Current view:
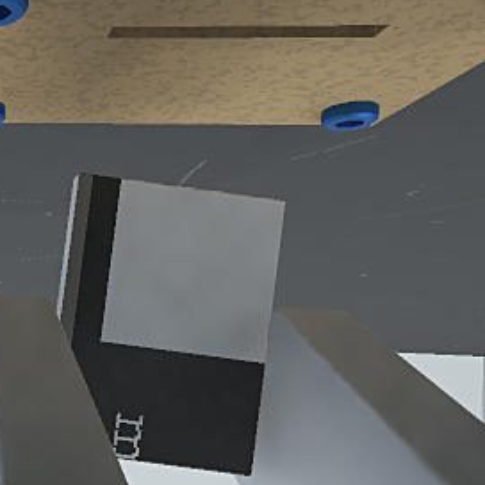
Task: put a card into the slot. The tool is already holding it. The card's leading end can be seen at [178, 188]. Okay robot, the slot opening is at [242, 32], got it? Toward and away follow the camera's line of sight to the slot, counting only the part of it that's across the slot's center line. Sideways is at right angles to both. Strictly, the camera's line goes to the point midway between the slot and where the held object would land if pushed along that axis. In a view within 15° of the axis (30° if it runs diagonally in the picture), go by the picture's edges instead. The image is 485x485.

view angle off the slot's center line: 66°
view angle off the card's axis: 75°
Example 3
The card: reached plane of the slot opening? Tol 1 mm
no
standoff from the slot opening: 10.5 mm
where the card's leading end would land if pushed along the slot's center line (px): [181, 98]
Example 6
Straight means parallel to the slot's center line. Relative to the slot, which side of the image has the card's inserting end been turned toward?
Right
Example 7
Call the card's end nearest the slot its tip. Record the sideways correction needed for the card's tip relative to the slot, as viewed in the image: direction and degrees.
Left, 5°
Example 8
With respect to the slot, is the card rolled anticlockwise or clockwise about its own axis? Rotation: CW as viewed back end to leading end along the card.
clockwise
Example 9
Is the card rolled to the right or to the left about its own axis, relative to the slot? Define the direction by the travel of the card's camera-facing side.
right
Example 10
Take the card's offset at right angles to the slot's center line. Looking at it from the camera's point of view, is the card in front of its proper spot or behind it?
behind
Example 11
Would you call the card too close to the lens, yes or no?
No
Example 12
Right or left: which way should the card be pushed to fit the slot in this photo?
It should be pushed to the right.
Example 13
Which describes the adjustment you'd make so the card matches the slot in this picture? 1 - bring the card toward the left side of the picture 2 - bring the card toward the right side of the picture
2
